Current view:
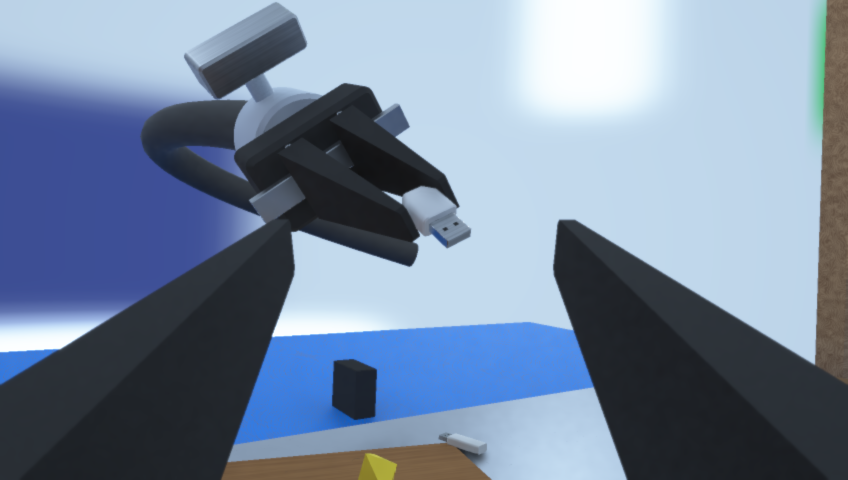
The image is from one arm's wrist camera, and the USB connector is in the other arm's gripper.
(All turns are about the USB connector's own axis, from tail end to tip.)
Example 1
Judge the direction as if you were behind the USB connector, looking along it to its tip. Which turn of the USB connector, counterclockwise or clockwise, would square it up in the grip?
Clockwise
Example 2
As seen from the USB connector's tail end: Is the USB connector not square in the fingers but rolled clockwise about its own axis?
No
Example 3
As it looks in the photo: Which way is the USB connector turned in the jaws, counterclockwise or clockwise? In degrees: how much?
15° clockwise
